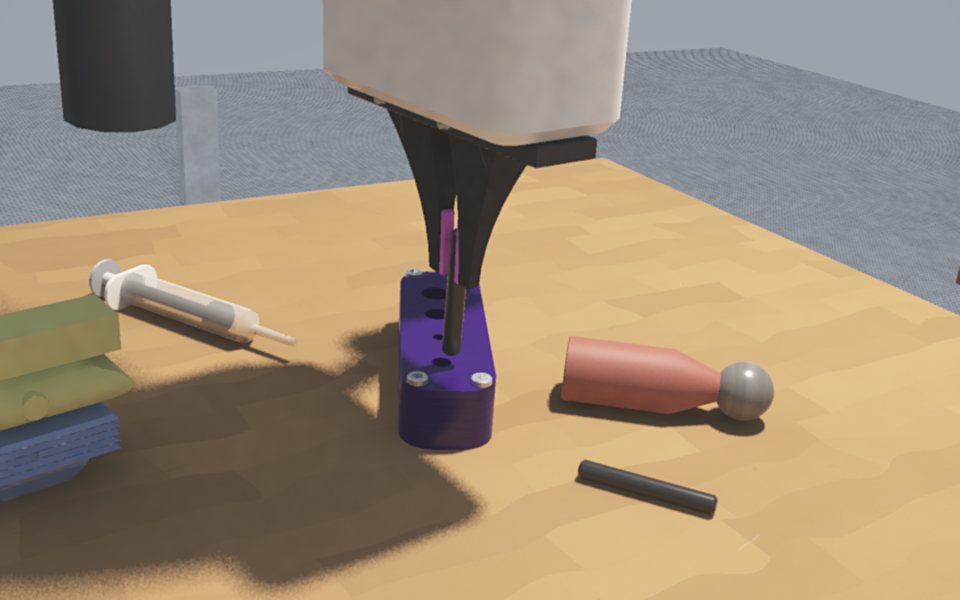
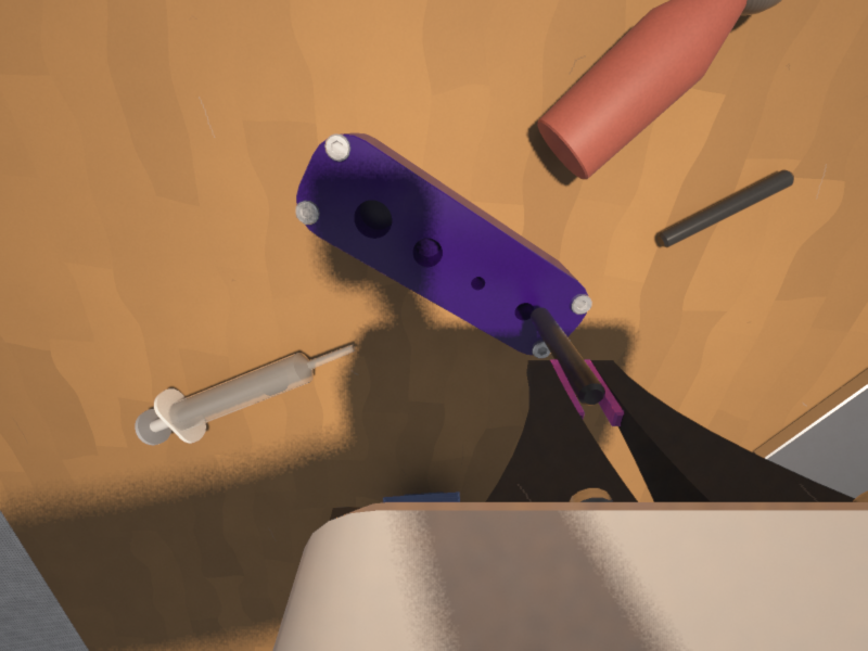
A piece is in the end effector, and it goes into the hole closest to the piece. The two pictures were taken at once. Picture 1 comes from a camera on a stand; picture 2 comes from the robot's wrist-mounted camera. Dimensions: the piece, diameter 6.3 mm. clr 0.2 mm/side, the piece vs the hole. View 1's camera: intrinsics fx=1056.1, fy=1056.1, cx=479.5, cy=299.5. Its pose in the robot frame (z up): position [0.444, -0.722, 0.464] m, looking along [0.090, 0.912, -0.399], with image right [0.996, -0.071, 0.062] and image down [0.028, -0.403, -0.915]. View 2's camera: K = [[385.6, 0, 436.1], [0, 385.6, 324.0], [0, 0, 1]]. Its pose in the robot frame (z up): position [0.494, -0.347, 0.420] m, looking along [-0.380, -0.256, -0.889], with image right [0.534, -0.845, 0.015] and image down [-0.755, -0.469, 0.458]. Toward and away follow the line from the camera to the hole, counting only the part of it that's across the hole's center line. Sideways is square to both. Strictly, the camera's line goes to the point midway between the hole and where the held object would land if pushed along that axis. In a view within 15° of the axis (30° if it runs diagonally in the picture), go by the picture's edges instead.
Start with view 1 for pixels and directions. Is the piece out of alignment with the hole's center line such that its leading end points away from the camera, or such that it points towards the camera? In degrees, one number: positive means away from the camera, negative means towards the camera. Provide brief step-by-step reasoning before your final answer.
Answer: If it were straight, the piece would be seen about 64° from end-on
It's seen about 63° from end-on
Its tail end leans 64 - 63 = 1° towards the camera, so its leading end points away from the camera
Answer: 1

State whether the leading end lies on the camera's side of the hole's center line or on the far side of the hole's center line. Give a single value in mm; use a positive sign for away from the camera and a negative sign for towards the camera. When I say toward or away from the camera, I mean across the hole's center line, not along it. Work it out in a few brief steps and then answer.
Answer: View 1: leading end at (450, 352), hole at (441, 362)
View 2: leading end at (539, 314), hole at (524, 311)
Let g be the gap along the axis, d the offset away from view 1's camera, and s the offset to the right in view 1
s ≈ 3.0 mm
In view 1 it looks 3.2 mm out along the axis: 0.89 g + 0.45 d = 3.2
In view 2 it looks 3.1 mm out along the axis: 0.48 g - 0.8 d - 0.36 s = 3.1
Solving: g = 4.8 mm, d = -2.4 mm
Answer: -2.4
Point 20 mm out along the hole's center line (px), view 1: (444, 308)
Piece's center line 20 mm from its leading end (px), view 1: (455, 298)
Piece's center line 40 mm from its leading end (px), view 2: (586, 386)
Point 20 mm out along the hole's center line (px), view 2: (539, 340)
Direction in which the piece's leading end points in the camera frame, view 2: [-0.04, -0.45, 0.89]
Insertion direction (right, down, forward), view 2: [-0.01, -0.46, 0.89]
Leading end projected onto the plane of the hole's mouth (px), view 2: (535, 308)
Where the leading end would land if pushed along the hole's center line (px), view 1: (450, 365)
